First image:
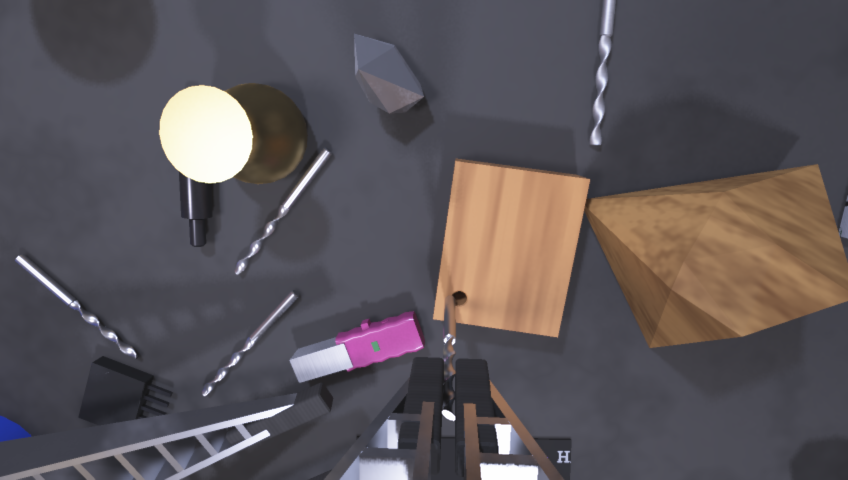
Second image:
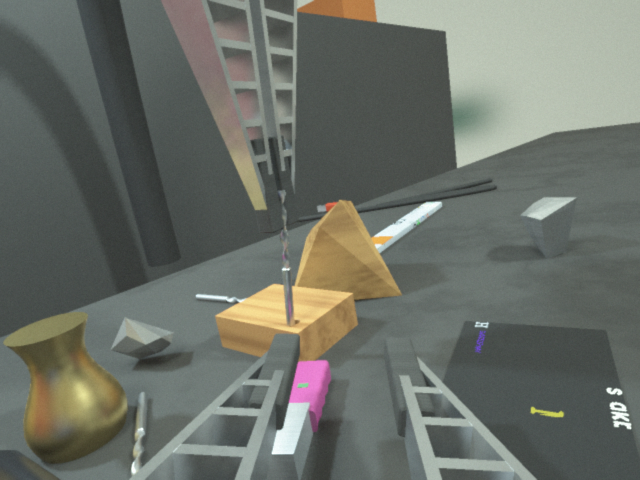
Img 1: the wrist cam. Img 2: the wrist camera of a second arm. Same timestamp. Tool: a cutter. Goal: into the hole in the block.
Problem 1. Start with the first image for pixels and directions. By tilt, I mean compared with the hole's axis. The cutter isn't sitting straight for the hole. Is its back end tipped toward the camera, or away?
Away
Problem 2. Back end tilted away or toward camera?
away
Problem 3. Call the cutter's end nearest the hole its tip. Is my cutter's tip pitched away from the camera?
No.
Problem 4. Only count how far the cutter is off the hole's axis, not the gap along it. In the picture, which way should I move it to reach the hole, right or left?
right
